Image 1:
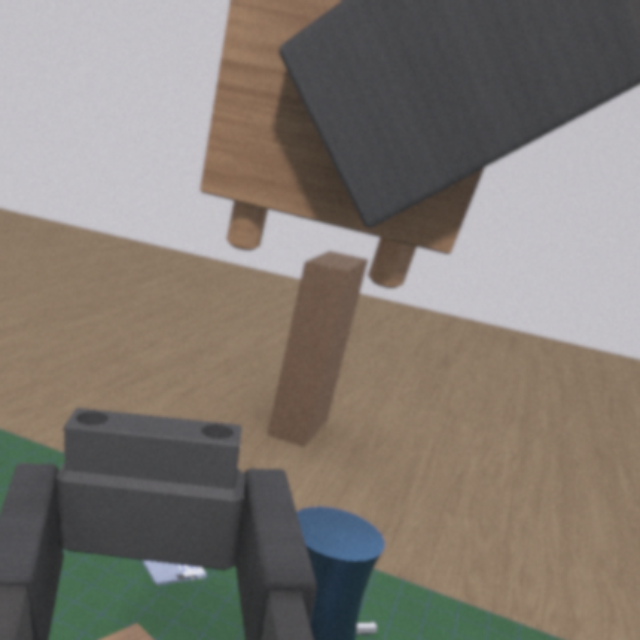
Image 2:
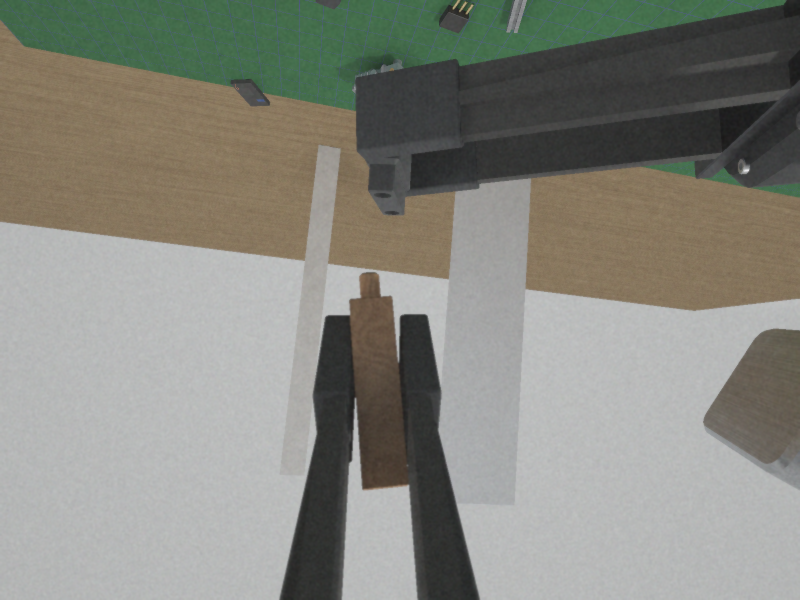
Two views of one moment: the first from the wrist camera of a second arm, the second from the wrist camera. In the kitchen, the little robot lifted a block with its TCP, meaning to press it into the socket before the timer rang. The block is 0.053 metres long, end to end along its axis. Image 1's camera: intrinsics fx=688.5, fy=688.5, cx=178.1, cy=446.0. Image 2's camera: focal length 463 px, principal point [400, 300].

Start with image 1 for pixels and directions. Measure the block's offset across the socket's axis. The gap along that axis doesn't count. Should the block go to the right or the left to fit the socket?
It should go to the left.
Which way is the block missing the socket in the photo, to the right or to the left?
It's missing it to the right.
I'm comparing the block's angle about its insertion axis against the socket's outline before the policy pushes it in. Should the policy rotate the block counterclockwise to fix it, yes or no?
Yes.
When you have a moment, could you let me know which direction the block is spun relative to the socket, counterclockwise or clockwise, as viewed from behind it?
Clockwise
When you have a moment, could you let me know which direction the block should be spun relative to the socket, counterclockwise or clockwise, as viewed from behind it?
Counterclockwise
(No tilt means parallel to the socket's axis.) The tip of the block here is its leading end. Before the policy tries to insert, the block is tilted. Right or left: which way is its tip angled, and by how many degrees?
Left, 6 degrees
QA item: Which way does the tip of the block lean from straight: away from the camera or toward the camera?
The tip leans 9° away from the camera.
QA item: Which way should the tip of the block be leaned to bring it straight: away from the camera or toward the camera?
The tip should be leaned 9° toward the camera.
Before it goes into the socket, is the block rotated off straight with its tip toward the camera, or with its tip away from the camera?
It's rotated with its tip away from the camera.
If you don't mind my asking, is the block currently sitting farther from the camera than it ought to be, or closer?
closer
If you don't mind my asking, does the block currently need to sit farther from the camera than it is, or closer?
farther
